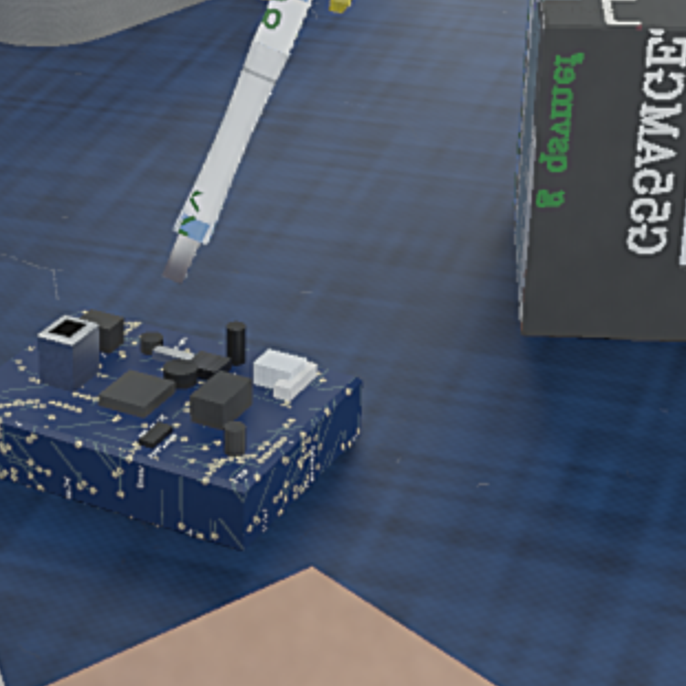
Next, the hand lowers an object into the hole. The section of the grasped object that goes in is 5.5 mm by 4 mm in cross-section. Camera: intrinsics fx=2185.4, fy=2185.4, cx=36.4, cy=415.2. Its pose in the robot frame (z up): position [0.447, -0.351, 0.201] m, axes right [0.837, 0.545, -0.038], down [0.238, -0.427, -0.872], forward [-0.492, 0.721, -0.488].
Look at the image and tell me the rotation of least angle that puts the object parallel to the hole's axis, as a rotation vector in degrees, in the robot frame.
[25, -13, 0]
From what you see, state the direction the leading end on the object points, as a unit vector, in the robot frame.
[-0.22, -0.41, -0.88]
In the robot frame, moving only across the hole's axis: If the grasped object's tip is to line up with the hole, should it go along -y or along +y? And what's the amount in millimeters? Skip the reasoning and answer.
24 mm -y
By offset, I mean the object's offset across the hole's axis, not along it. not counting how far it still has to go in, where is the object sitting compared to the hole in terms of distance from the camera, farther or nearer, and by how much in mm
farther, 16 mm
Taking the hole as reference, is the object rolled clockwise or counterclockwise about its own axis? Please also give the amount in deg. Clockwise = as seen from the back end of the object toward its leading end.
Unclear from this view: probably between 4 deg clockwise and 31 deg counterclockwise. A closer look or another angle would help.
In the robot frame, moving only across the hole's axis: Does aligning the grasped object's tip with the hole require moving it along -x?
Yes
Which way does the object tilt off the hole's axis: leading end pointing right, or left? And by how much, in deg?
24 deg left
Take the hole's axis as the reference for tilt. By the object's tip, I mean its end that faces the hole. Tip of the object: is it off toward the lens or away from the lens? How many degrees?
Toward the lens, 15°
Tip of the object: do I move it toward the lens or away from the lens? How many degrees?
Away from the lens, 15°
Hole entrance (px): [68, 328]
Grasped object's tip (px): [172, 278]
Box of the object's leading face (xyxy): [161, 272, 184, 284]
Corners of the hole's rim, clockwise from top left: [47, 332], [66, 318], [88, 324], [69, 338]
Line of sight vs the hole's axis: 63 deg
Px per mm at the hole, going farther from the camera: 2.5
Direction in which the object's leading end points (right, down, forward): [-0.37, 0.90, 0.24]
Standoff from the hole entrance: 2 mm
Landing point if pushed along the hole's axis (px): [172, 286]
